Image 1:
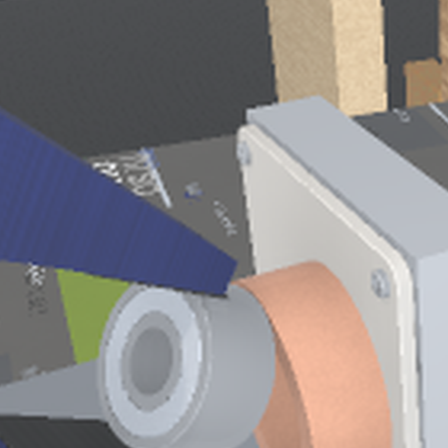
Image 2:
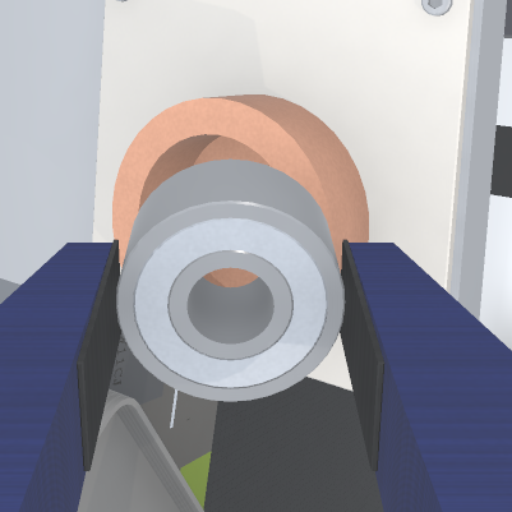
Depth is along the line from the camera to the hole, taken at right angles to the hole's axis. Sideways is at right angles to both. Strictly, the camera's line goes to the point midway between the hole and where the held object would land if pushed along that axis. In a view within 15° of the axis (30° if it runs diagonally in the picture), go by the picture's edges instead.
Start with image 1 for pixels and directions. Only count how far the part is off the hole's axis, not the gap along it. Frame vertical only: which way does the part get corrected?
Toward the bottom
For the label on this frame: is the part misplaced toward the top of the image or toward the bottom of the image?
Top
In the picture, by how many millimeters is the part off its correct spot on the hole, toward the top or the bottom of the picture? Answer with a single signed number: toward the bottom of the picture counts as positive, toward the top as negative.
-7.8 mm
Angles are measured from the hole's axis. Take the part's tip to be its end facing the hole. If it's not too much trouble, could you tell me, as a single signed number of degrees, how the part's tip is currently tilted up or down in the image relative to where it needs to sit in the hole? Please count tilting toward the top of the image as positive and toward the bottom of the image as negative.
-18°
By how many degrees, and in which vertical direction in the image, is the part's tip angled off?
18° down
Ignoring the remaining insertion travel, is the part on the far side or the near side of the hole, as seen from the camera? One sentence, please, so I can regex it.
It is on the near side.
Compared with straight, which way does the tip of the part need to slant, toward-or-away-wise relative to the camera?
Toward the camera
